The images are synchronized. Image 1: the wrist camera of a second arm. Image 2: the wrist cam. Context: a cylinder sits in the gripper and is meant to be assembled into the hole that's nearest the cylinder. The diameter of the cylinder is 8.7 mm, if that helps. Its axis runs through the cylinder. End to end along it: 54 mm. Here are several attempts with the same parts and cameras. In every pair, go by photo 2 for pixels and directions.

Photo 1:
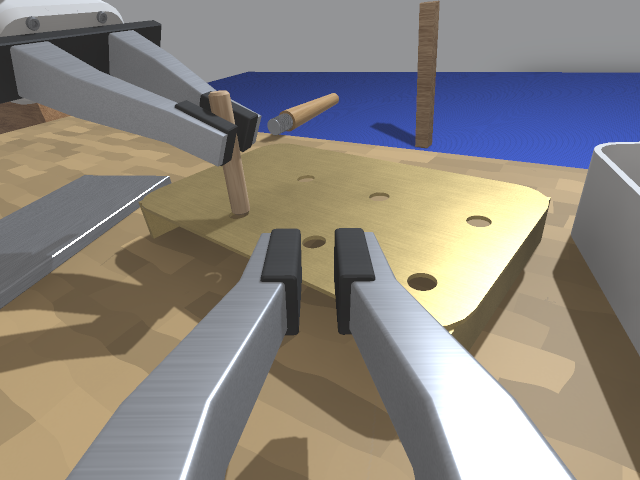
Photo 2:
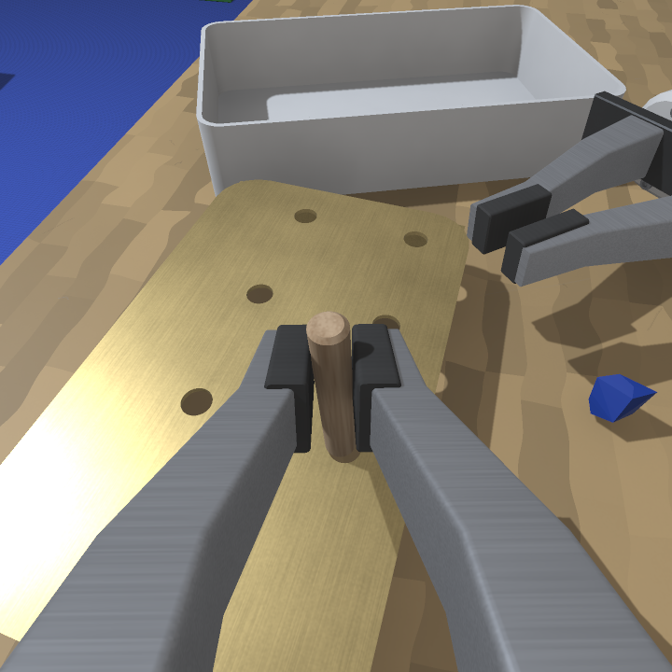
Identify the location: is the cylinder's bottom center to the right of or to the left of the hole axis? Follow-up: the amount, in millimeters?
Left, 1.2 mm
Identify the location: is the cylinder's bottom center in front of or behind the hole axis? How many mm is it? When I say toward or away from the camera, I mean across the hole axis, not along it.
Behind, 0.7 mm

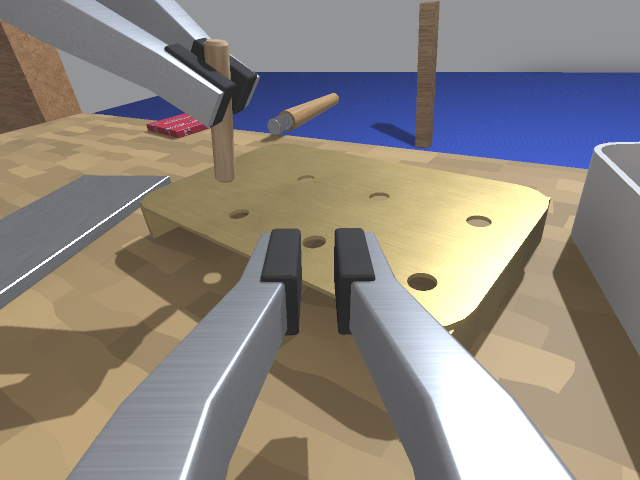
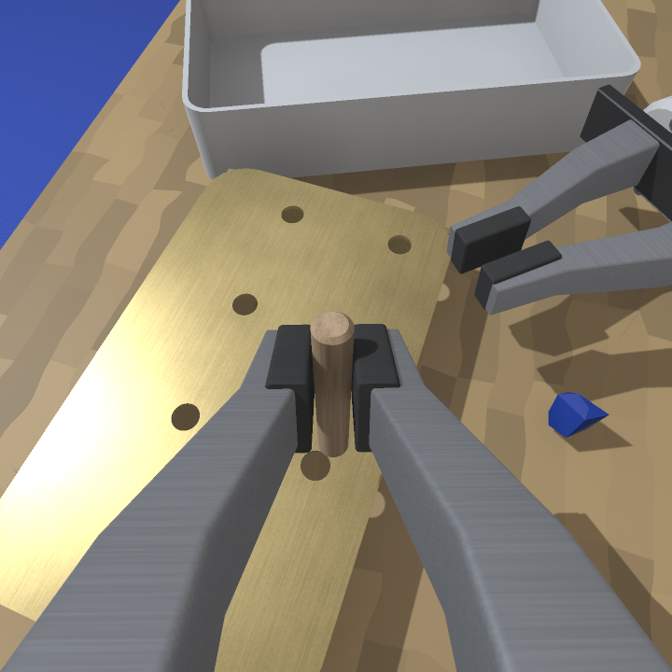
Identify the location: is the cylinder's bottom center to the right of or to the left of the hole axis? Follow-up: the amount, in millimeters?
Right, 6.0 mm
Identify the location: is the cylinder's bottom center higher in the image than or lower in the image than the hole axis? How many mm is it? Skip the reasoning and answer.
Higher, 1.6 mm

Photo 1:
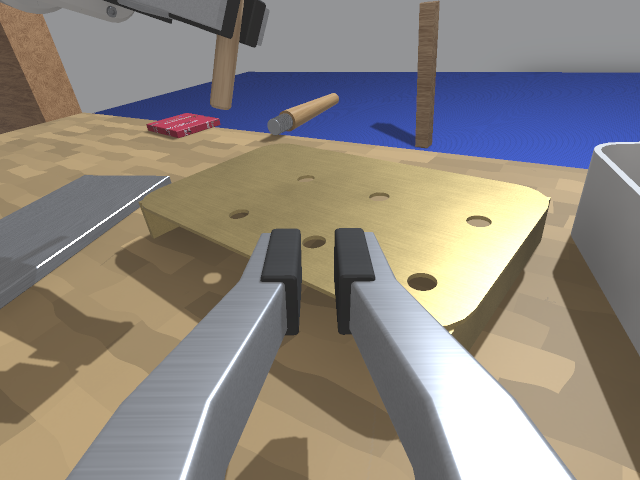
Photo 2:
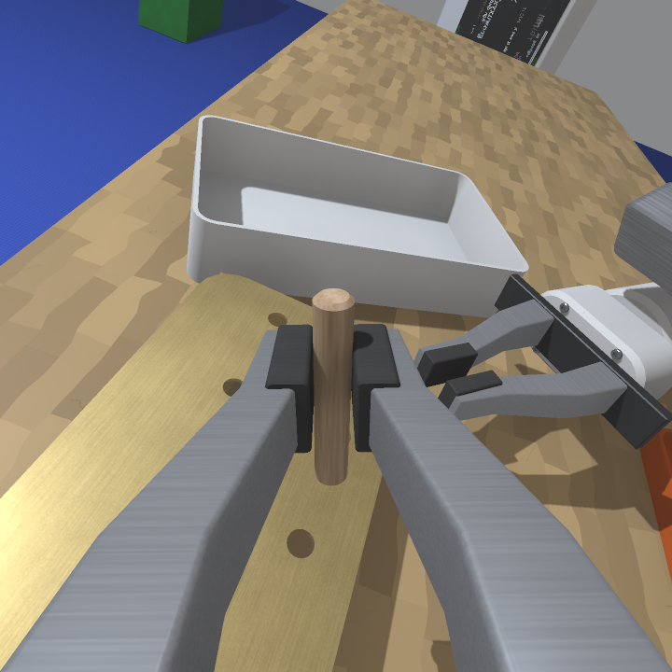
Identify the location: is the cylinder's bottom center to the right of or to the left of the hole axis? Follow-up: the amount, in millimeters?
Left, 3.6 mm

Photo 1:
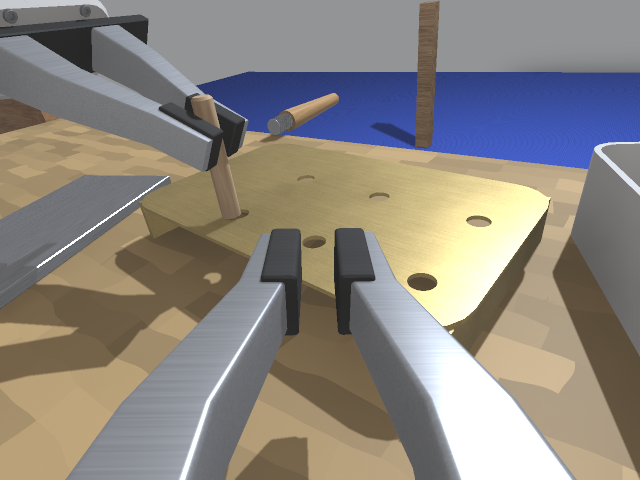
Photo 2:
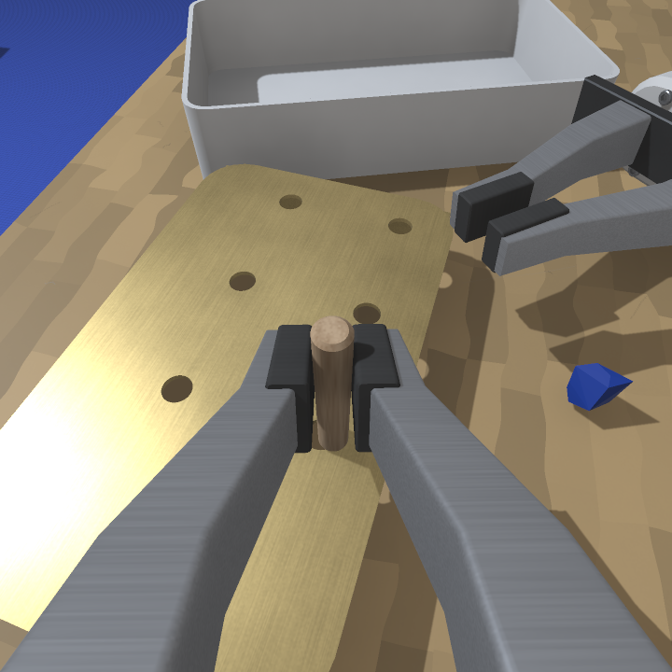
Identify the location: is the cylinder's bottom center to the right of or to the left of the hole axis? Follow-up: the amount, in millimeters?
Right, 3.6 mm
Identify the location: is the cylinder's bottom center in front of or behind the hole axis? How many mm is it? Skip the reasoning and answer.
In front, 1.5 mm

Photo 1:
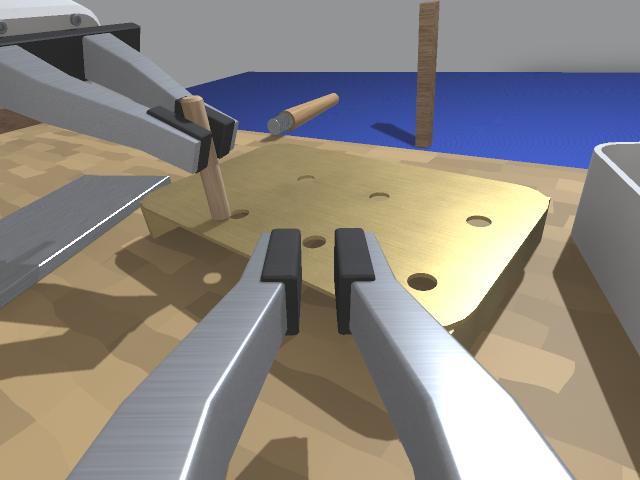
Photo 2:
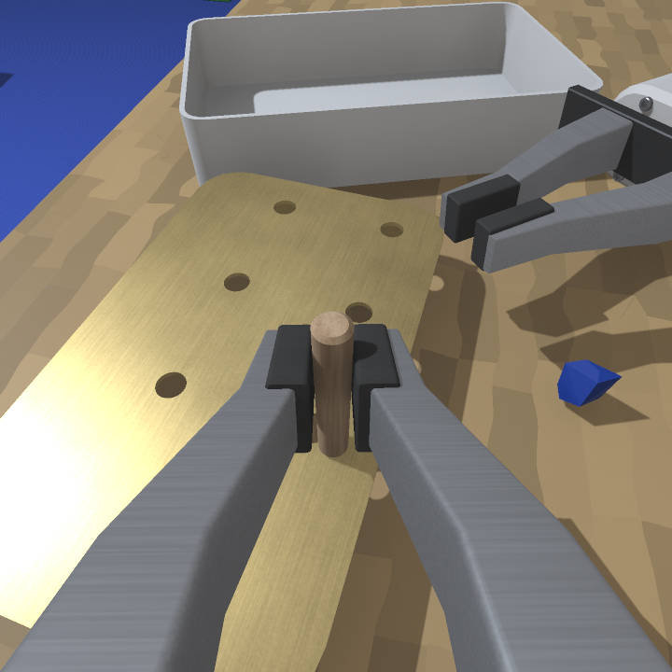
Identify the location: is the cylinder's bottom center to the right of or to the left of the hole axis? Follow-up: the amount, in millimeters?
Right, 5.6 mm
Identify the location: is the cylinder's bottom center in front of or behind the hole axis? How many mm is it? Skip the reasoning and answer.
In front, 5.8 mm

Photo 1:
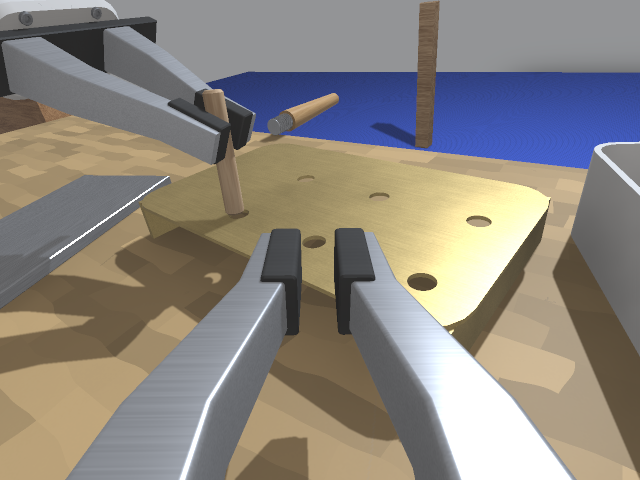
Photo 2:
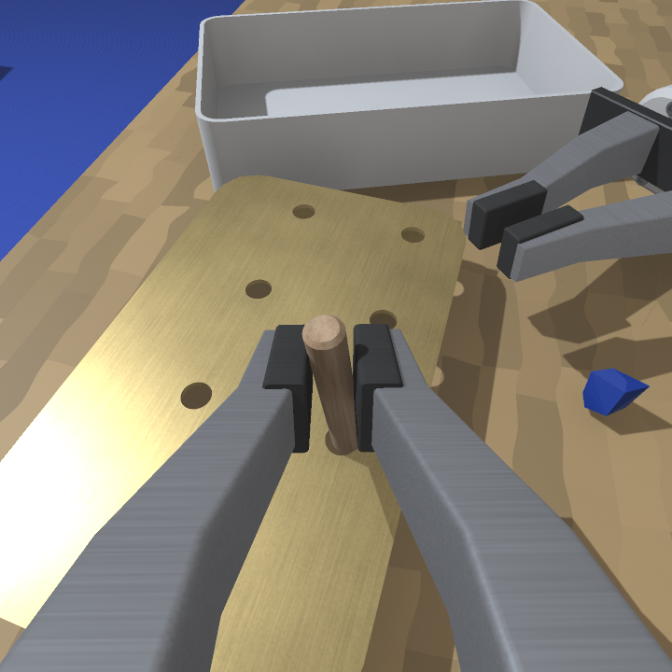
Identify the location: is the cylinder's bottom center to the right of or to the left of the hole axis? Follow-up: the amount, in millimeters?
Right, 1.6 mm
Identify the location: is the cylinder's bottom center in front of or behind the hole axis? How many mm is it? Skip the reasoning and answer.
In front, 0.6 mm
